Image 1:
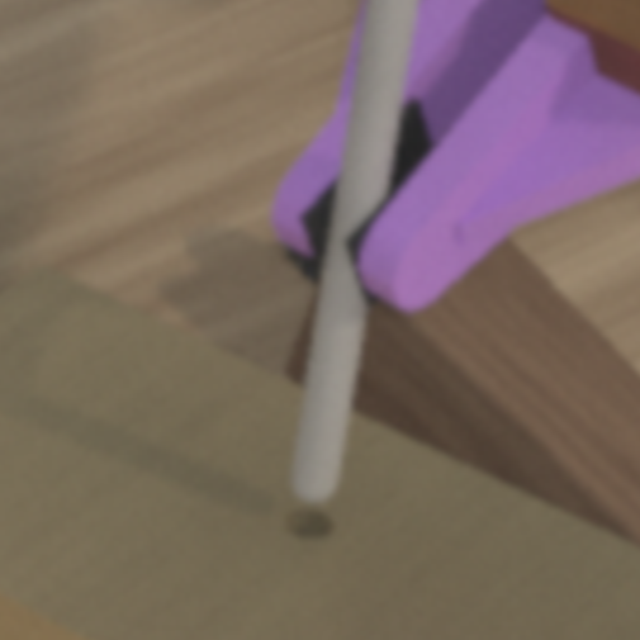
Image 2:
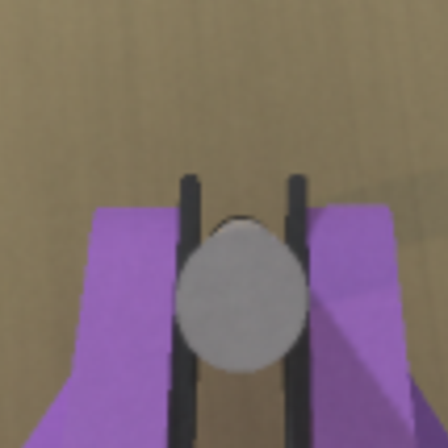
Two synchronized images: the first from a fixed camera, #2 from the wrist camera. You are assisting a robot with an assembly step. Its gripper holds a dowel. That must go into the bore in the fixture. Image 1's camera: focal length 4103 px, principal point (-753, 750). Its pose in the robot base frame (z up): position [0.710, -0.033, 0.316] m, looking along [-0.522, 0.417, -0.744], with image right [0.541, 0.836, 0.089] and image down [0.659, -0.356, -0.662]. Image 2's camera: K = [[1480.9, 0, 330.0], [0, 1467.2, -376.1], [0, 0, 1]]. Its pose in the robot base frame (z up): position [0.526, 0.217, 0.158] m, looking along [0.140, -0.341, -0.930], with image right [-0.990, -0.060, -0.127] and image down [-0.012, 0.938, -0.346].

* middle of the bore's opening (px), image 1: (308, 523)
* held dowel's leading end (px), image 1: (311, 497)
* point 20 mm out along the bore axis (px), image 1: (336, 352)
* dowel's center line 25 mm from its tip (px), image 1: (347, 279)
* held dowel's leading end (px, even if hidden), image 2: (242, 252)
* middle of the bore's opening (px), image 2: (239, 251)
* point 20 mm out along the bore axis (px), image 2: (239, 260)
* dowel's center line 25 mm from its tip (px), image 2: (242, 265)
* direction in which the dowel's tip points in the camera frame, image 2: [-0.05, 0.37, 0.93]
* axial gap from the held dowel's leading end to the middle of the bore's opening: 3 mm
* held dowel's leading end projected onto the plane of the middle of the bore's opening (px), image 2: (242, 251)
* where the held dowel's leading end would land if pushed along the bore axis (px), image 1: (306, 522)

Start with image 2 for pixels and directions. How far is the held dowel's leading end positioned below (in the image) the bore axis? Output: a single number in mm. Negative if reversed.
0

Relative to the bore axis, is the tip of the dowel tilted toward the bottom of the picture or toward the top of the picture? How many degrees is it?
0°
